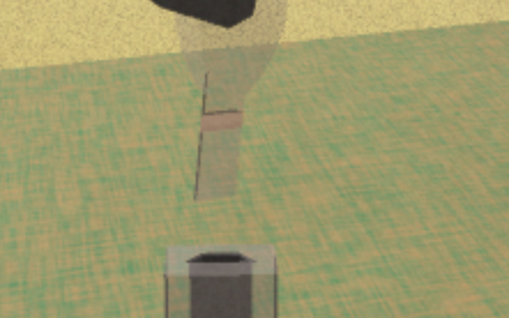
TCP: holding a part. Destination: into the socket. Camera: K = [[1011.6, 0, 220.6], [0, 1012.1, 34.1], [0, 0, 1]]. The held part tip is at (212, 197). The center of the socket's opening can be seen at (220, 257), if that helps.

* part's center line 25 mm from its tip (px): (227, 36)
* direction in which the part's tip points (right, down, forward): [-0.09, 0.96, 0.27]
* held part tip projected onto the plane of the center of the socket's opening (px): (213, 227)
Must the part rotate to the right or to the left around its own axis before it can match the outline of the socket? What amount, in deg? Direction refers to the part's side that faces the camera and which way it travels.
left, 28 deg
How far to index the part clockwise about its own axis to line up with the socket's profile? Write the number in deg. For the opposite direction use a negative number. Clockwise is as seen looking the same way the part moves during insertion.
28
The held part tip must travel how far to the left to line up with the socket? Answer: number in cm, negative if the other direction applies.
-0.11
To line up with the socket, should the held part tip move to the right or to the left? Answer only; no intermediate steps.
right
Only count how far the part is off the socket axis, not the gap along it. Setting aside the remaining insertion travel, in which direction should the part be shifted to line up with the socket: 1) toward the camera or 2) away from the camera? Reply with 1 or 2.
1
